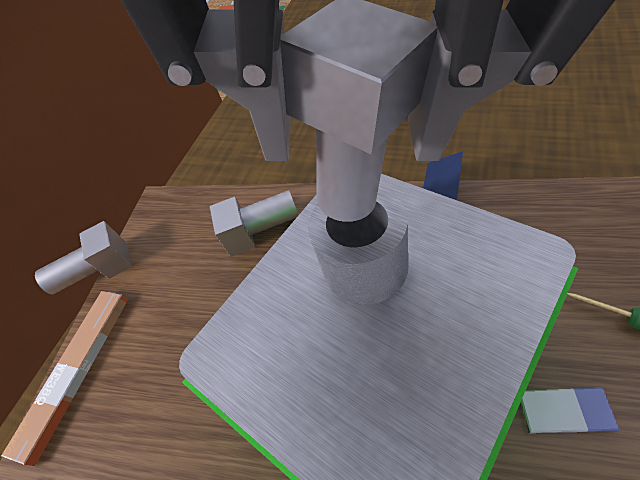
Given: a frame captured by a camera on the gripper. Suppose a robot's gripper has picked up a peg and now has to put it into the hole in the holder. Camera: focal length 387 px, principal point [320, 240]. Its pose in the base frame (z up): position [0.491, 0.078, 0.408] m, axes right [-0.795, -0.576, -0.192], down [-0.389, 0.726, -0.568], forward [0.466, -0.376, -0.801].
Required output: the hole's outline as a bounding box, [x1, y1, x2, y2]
[325, 197, 388, 247]
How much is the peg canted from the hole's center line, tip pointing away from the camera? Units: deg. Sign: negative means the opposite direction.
1
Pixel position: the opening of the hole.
[356, 221]
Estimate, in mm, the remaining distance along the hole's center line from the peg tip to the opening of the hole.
10.5 mm
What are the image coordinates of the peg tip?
[346, 198]
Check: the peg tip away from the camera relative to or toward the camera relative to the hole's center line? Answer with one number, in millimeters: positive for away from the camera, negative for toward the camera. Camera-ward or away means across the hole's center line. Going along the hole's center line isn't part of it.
2.0
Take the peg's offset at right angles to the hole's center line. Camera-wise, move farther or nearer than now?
Nearer
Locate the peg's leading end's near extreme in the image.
[350, 221]
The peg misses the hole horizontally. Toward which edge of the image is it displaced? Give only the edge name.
left
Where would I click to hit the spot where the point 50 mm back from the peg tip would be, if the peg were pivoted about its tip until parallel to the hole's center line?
[315, 52]
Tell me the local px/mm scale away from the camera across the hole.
2.3
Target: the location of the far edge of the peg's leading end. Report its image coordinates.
[342, 176]
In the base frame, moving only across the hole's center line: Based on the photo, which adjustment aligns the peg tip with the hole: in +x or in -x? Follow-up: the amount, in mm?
-x, 2.7 mm
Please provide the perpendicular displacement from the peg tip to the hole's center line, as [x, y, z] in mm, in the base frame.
[-2.7, 0.3, 0.0]
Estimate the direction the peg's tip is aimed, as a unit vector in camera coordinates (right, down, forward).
[0.00, 0.57, 0.82]
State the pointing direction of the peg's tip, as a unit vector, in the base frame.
[0.16, 0.11, -0.98]
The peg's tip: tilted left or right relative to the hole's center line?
Left
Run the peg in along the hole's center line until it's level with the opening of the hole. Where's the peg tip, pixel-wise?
[350, 217]
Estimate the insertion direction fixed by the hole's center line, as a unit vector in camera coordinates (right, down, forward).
[0.19, 0.57, 0.80]
